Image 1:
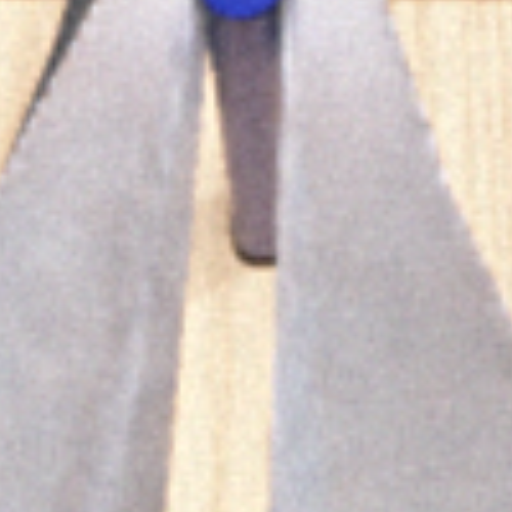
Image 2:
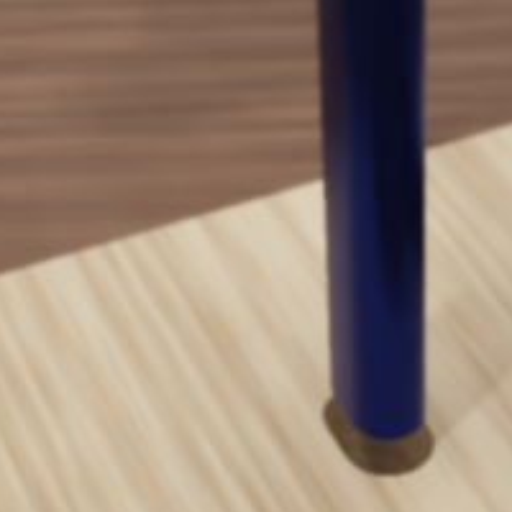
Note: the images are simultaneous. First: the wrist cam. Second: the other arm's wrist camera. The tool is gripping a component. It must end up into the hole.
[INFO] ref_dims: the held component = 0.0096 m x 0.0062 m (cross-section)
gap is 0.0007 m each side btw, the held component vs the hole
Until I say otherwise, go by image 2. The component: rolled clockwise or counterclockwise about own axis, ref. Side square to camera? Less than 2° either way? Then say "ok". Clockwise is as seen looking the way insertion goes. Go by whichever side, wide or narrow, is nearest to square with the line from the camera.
Counterclockwise
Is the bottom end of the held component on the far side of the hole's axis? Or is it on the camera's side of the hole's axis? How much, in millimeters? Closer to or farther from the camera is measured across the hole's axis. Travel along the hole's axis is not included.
0.0 mm
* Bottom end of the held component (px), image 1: x=262, y=213
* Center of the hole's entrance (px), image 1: x=263, y=218
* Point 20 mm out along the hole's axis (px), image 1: x=259, y=176
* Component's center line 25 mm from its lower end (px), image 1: x=258, y=157
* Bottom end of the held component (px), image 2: x=377, y=400
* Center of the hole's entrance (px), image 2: x=378, y=428
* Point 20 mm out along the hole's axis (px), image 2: x=374, y=230
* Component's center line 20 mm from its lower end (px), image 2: x=374, y=198
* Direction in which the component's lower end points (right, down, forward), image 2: [0.05, 0.87, 0.50]
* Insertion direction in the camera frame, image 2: [0.05, 0.87, 0.50]
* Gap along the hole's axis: 2.9 mm
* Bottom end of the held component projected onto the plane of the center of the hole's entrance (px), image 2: x=378, y=428
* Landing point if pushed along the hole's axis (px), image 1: x=263, y=218
